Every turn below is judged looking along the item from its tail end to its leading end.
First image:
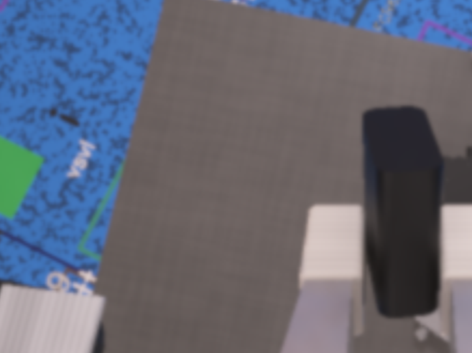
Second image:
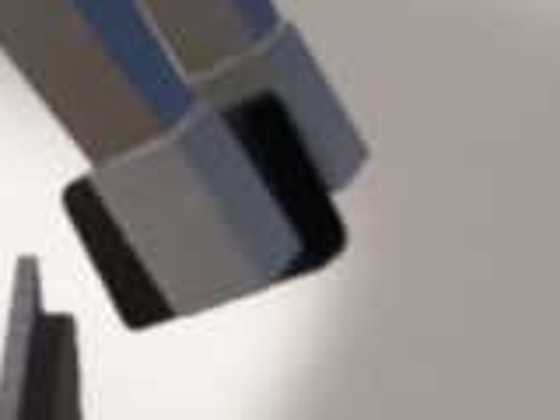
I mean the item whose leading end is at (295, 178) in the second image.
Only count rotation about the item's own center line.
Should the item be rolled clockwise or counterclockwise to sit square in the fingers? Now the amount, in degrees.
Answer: Clockwise, 9°
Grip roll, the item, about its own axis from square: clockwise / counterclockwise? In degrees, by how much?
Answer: Counterclockwise, 9°
